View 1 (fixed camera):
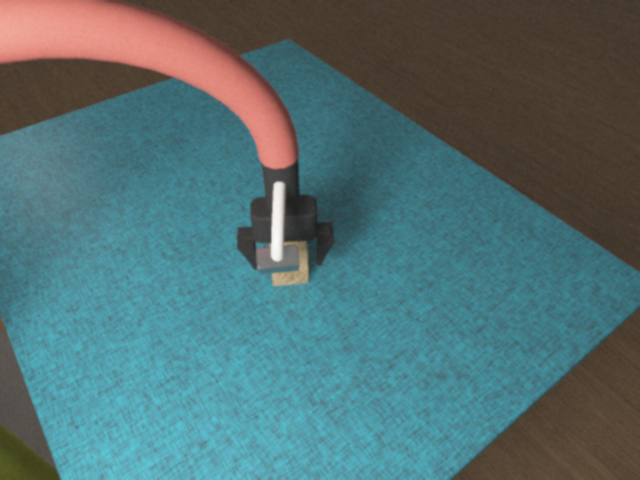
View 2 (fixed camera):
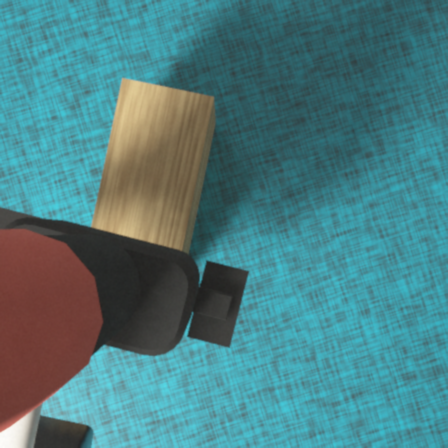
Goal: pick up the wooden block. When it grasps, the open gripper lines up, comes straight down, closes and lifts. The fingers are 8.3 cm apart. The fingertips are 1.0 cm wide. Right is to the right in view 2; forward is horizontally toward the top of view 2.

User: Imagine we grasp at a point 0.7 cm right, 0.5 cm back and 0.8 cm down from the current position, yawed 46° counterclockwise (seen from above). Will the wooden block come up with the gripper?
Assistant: No.
